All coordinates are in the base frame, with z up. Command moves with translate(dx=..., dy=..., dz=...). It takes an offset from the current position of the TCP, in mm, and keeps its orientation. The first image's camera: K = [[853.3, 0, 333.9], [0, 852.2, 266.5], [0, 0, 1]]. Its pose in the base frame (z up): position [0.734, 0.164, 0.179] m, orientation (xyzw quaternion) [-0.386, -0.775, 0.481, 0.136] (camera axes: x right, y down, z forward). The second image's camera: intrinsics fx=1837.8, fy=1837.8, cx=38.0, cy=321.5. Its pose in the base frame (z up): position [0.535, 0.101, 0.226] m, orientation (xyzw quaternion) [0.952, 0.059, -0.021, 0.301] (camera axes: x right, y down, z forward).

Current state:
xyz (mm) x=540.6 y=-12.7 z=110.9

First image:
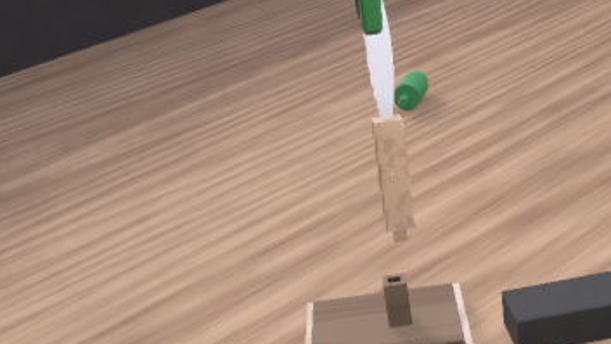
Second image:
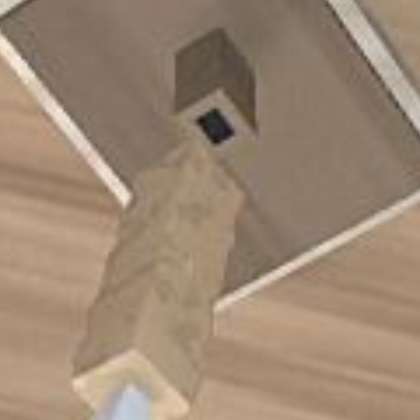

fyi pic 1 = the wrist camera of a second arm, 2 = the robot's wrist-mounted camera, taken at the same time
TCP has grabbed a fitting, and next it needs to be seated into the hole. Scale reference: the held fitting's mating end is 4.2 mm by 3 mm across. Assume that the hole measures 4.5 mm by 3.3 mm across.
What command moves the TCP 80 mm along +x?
translate(dx=80.0, dy=0.0, dz=0.0)
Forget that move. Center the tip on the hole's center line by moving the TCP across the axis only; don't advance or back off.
translate(dx=2.8, dy=-3.0, dz=0.0)
